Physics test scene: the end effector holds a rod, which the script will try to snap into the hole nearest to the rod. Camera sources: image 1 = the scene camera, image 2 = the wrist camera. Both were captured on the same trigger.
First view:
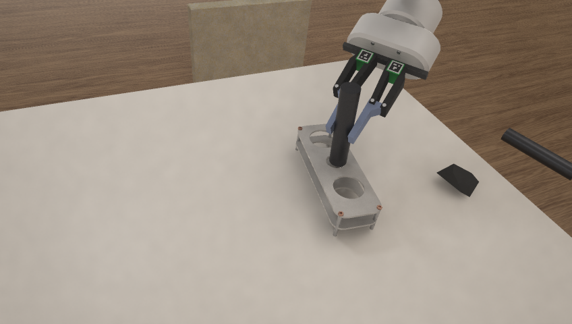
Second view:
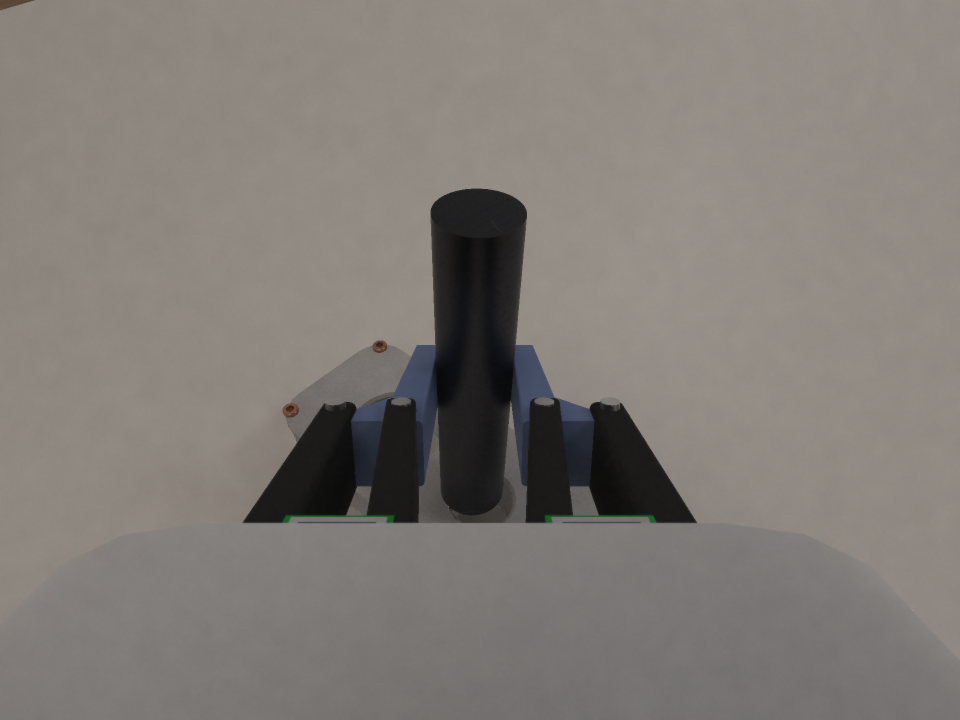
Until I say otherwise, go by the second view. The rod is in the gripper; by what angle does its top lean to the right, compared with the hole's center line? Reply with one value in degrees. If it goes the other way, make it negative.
+1

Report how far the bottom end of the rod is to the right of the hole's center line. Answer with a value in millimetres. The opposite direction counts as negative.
-3.6

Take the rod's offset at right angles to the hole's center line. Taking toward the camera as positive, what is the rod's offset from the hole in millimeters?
-1.6 mm

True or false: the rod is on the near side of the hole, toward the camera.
False

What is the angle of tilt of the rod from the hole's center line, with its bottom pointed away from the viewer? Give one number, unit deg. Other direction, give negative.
-4

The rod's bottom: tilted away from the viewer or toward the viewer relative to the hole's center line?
toward

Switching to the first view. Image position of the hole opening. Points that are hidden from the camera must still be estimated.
x=335, y=161

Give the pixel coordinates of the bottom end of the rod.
x=337, y=160

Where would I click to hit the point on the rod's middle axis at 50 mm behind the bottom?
x=343, y=131

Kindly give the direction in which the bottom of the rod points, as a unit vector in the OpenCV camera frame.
[-0.03, 0.70, 0.71]

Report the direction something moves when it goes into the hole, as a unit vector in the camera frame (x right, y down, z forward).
[-0.09, 0.73, 0.68]

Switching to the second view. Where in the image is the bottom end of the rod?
x=471, y=488

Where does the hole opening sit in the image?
x=481, y=498

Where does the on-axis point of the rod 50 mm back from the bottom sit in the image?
x=474, y=393

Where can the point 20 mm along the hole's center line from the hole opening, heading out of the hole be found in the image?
x=481, y=469

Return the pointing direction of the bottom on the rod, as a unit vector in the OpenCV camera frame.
[-0.02, 0.72, 0.69]

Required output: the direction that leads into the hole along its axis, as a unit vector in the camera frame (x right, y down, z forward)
[0.00, 0.67, 0.74]

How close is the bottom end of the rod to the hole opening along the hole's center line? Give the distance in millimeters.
4.8 mm

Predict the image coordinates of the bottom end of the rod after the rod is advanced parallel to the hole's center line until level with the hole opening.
x=471, y=494

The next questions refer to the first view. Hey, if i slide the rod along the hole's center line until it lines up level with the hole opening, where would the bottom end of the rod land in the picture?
x=337, y=163

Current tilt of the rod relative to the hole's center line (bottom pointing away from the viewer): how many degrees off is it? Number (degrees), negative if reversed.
+3

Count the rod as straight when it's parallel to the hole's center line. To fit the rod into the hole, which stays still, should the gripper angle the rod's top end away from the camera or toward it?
Angle the top end 3 degrees away from the camera.
